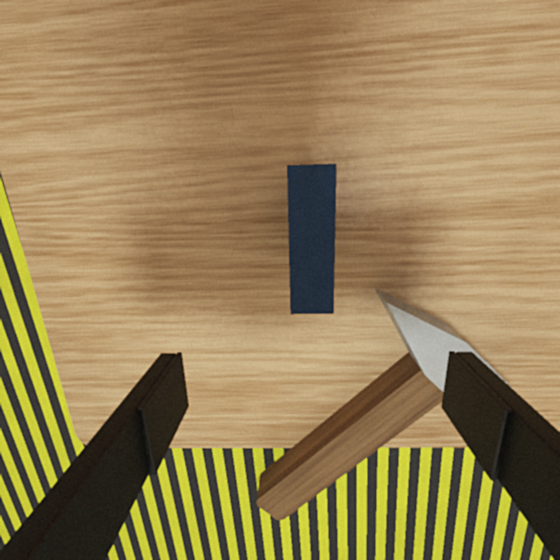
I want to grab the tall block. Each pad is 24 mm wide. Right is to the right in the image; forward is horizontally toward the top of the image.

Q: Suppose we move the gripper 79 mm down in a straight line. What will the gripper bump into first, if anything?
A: The hammer
